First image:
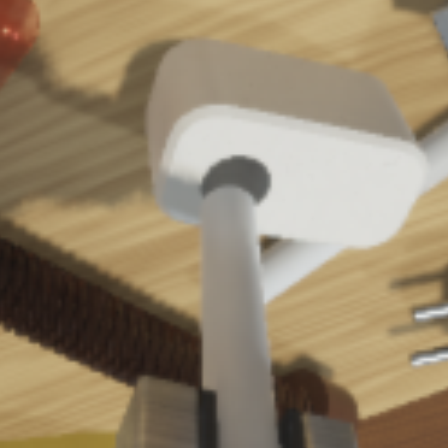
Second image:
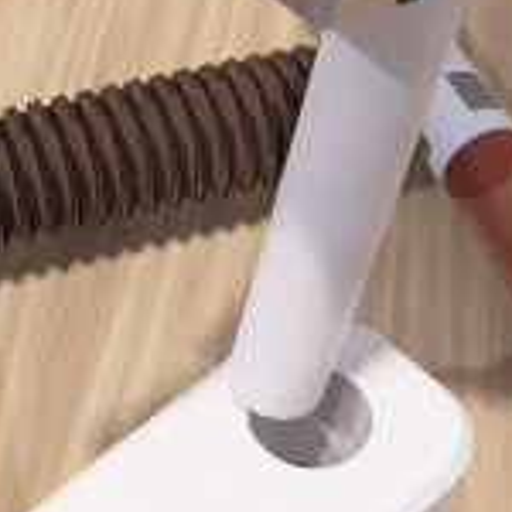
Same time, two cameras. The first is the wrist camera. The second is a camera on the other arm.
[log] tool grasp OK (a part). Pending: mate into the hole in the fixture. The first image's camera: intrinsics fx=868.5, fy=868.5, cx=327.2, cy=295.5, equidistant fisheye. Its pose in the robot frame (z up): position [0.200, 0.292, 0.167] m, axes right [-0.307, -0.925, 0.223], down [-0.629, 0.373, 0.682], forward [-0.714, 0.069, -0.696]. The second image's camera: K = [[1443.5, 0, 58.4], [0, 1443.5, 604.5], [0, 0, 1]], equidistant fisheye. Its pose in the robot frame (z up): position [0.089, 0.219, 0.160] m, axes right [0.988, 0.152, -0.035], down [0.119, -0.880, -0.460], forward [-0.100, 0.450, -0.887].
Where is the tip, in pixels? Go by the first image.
[228, 209]
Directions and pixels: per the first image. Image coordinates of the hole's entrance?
[236, 185]
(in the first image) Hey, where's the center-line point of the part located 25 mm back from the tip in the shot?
[231, 287]
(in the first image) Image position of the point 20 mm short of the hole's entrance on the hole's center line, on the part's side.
[252, 250]
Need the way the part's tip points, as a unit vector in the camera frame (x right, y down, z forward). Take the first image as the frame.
[-0.12, -0.63, 0.77]
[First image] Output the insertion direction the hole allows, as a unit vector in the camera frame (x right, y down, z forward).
[-0.22, -0.68, 0.70]
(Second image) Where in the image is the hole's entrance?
[310, 415]
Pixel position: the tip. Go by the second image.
[275, 380]
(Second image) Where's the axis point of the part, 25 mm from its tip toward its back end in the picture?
[328, 220]
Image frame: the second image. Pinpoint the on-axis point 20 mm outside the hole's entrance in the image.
[332, 300]
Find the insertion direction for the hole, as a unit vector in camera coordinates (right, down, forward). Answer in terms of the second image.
[0.03, 0.46, 0.89]
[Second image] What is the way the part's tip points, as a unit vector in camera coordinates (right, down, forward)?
[-0.09, 0.51, 0.86]
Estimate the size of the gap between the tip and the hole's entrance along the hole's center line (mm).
0.9
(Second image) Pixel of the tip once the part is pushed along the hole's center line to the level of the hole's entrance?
[274, 384]
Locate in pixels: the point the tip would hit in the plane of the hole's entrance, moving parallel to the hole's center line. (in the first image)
[227, 206]
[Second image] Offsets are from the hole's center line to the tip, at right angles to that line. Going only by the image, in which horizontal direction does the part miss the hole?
Leftward
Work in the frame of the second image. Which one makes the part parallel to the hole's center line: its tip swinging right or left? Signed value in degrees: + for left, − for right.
-6
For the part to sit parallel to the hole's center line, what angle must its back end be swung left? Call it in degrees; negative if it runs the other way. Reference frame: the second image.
6
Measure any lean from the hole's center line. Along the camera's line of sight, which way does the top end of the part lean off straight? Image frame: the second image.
Away from the camera
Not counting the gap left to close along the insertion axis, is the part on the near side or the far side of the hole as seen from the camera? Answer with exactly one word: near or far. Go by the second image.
far
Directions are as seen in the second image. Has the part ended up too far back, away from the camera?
Yes
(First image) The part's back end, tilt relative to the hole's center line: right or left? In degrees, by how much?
5° left
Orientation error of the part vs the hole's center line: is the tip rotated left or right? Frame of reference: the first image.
Right
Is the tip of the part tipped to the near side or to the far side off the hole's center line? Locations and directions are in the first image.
Far side
